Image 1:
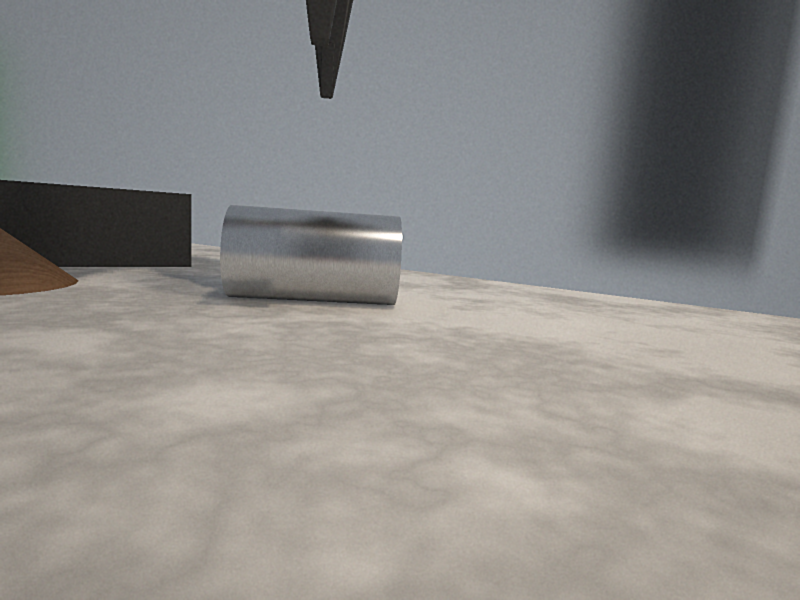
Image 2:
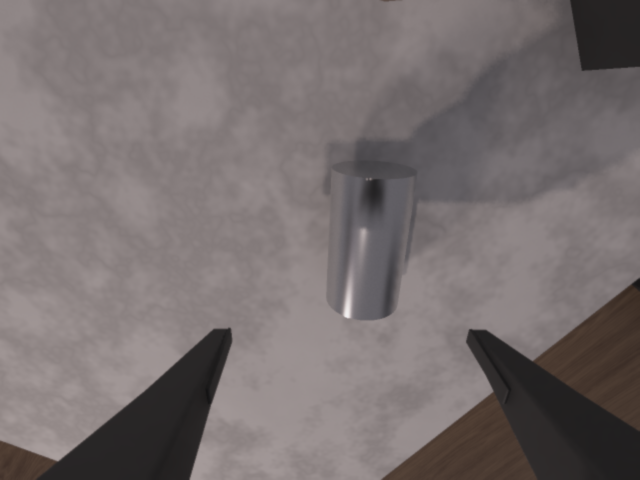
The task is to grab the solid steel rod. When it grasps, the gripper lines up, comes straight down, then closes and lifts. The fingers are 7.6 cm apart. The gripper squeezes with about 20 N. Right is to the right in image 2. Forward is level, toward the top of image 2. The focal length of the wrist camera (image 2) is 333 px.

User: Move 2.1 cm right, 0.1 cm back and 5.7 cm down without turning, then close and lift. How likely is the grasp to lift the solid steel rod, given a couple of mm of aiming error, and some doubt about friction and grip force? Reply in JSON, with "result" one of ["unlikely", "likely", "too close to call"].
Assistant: {"result": "unlikely"}
